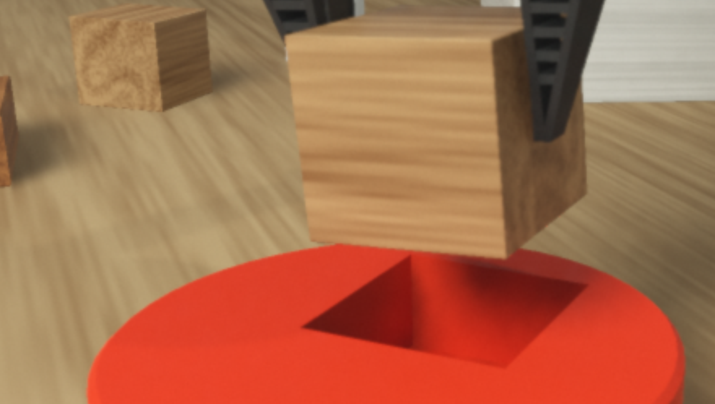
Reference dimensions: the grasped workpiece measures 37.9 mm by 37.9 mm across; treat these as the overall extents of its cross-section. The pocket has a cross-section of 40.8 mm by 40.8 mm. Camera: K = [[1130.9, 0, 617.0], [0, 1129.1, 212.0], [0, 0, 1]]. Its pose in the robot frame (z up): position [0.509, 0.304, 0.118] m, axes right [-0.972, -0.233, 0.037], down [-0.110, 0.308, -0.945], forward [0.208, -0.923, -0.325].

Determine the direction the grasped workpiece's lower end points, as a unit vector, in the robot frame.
[-0.07, 0.00, -1.00]
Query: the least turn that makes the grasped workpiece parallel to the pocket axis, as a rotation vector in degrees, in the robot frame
[0, -4, 0]
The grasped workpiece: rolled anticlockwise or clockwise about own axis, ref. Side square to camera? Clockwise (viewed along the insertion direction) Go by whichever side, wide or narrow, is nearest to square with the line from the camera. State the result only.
clockwise
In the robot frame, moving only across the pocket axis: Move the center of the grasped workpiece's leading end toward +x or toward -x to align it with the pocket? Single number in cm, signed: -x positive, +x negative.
-0.11
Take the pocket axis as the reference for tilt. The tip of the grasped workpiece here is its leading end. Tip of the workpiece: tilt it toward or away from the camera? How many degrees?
Away, 2°
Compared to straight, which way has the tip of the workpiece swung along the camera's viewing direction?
Toward the camera
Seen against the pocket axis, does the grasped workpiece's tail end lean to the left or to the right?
left
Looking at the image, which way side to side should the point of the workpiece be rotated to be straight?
Left
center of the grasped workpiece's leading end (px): [456, 217]
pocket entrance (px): [452, 305]
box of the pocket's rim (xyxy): [299, 254, 589, 369]
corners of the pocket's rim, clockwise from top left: [299, 327], [410, 254], [589, 284], [505, 369]
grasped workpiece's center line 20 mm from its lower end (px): [447, 112]
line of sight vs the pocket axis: 66°
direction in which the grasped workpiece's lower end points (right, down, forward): [0.03, 0.95, 0.31]
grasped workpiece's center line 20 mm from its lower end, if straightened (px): [455, 112]
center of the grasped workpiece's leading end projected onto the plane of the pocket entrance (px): [456, 306]
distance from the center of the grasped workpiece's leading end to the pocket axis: 0.12 cm
